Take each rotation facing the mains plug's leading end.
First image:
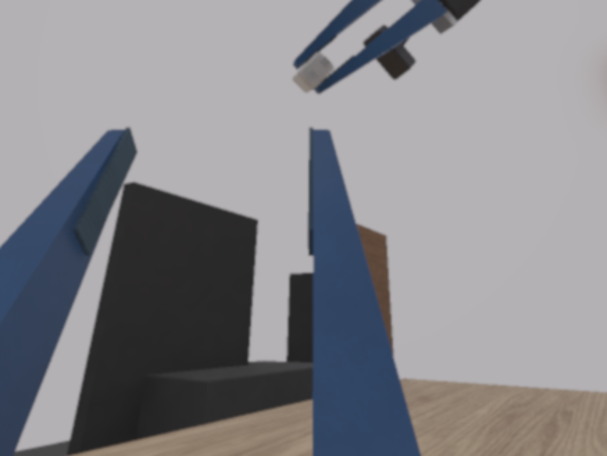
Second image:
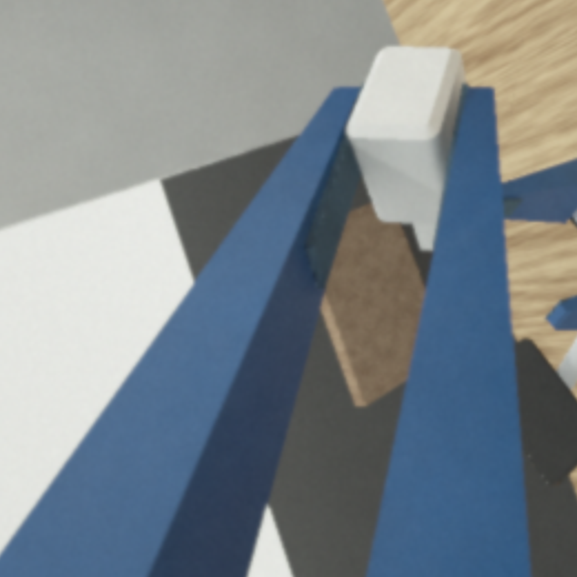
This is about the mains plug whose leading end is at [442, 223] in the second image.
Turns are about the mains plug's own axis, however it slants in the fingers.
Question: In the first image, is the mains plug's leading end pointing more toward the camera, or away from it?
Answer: toward
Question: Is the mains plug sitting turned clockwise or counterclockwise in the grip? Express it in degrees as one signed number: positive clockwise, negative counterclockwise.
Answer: -5
